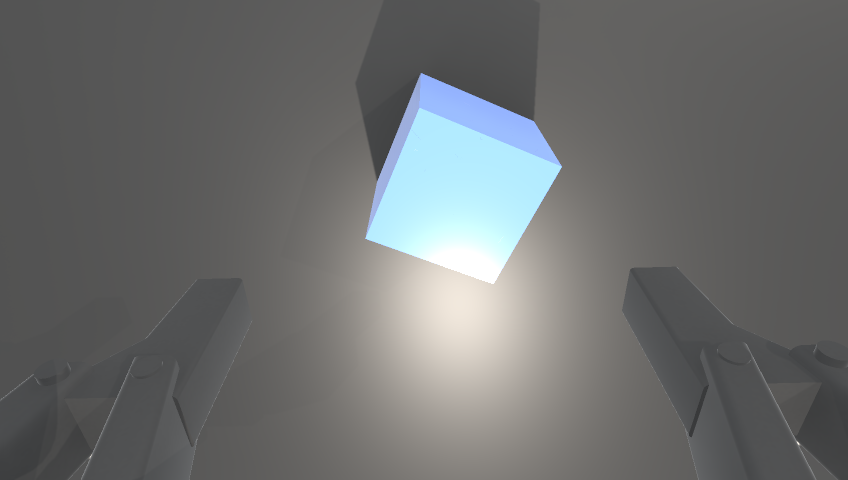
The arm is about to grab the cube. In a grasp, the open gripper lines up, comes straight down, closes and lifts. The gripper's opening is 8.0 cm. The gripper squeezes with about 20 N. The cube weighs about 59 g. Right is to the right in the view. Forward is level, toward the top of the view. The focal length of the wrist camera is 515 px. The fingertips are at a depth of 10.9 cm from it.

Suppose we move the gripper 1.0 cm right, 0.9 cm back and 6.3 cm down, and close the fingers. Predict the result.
It's held firmly, and lifts cleanly.

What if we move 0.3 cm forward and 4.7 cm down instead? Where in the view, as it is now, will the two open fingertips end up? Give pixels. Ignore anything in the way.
[294, 195] and [573, 187]

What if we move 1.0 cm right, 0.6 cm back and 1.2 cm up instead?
[283, 363] and [690, 353]

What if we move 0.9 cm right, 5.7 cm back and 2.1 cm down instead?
[328, 412] and [594, 406]
